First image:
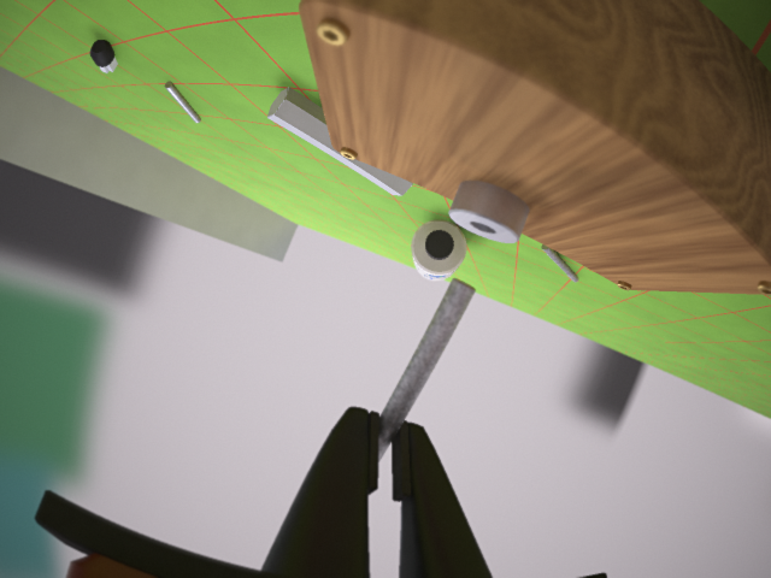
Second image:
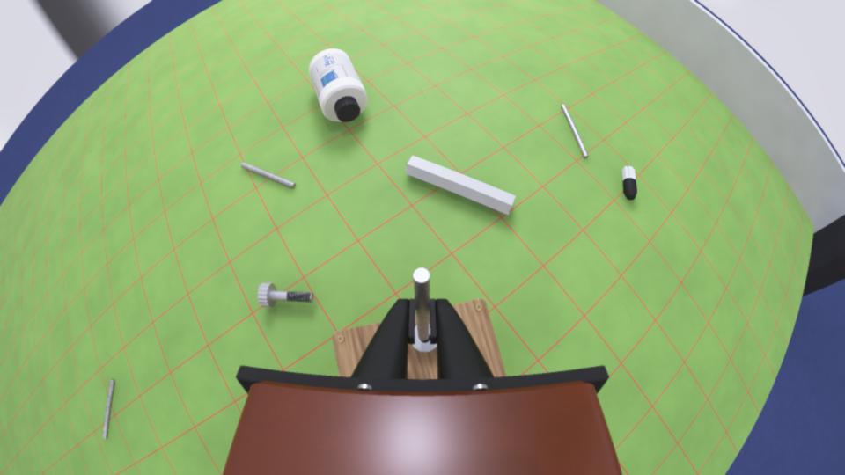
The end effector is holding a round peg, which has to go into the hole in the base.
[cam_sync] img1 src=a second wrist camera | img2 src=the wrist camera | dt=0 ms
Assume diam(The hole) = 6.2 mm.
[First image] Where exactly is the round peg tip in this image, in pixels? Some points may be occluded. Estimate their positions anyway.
(464, 283)
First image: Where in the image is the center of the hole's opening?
(483, 228)
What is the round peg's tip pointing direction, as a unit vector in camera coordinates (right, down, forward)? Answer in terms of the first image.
[0.43, -0.88, -0.19]
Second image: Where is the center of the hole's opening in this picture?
(424, 337)
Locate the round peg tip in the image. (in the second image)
(423, 335)
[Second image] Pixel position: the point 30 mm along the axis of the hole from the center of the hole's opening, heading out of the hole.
(425, 332)
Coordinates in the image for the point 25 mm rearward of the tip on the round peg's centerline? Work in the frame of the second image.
(422, 319)
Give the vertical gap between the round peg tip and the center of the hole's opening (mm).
13.0
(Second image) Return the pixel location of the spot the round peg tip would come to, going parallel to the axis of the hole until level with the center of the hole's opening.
(423, 337)
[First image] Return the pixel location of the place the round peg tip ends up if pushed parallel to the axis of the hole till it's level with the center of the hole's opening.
(486, 229)
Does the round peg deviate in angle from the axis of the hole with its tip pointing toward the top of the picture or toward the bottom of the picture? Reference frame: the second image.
down
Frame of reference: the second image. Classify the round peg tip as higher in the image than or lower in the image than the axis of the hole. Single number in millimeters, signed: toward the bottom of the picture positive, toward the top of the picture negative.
0.1
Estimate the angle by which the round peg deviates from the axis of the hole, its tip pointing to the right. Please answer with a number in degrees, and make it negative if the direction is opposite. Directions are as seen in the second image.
0
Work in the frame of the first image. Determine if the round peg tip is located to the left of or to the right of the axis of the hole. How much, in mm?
0.8 mm right
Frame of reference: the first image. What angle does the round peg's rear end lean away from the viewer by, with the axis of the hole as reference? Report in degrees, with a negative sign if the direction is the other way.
10
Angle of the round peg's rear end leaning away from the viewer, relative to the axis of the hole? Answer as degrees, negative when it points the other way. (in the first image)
10
